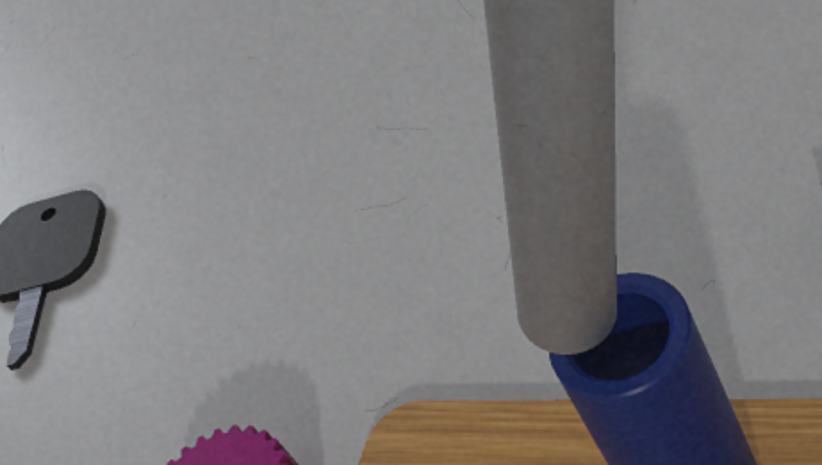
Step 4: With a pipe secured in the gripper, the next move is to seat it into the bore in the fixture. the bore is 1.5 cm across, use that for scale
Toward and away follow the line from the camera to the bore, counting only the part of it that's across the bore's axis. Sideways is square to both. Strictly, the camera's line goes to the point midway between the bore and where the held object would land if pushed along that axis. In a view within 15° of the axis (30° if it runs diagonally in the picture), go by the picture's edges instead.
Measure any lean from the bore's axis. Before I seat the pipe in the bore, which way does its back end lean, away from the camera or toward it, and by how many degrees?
Toward the camera, by 11.0 degrees.
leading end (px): (567, 310)
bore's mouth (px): (618, 332)
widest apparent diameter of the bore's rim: 103 px
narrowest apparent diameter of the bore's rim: 82 px
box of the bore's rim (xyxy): [569, 289, 667, 376]
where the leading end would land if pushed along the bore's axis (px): (585, 343)
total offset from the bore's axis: 5 mm
